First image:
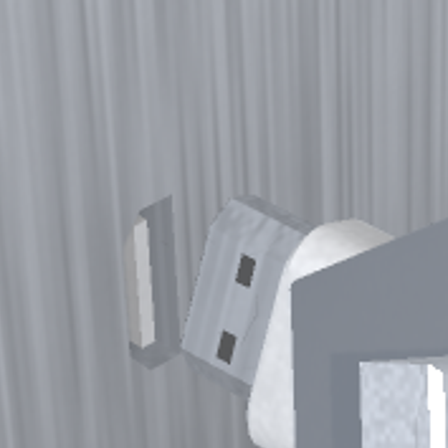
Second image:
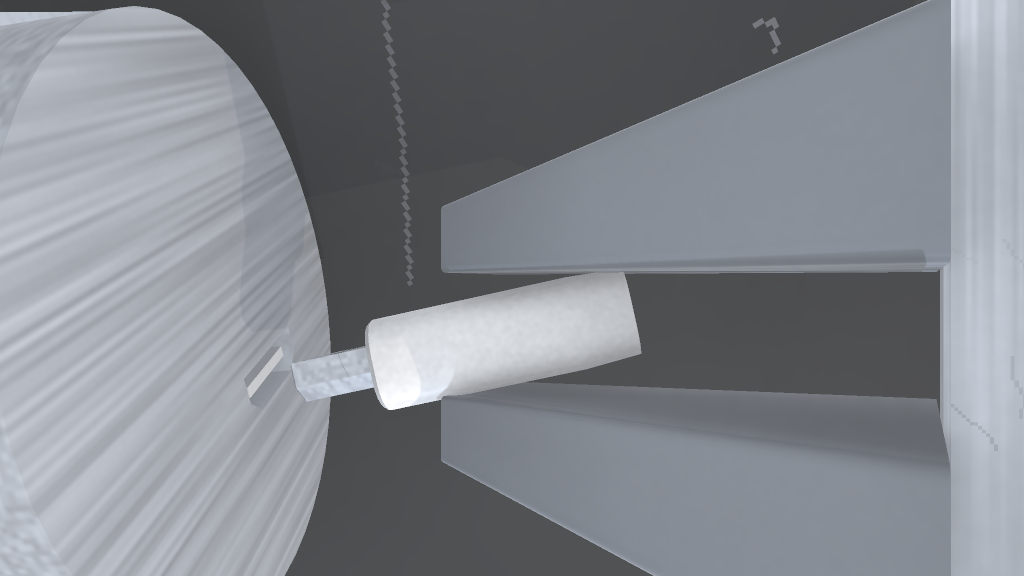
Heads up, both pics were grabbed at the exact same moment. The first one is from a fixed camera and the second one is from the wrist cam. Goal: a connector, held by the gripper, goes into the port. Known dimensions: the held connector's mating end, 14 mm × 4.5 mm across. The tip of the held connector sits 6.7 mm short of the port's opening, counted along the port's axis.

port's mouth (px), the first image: (151,288)
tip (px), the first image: (211,282)
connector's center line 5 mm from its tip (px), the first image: (261,309)
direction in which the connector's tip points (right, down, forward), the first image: [-0.80, -0.45, 0.39]
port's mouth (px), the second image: (272,369)
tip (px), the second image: (316,376)
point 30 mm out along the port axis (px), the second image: (514,345)
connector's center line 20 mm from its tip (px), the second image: (481,341)
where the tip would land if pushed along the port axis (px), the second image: (261,382)
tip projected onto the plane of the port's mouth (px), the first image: (150,247)

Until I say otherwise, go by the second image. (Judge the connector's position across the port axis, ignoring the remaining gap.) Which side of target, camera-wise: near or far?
Near.

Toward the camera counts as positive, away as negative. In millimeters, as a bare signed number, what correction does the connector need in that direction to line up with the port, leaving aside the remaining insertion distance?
-3

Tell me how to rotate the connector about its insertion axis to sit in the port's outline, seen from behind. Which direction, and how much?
Counterclockwise, 21 degrees

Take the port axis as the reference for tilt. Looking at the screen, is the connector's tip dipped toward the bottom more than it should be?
Yes

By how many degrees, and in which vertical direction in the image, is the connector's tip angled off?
6° down

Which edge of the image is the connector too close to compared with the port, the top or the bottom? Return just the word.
bottom
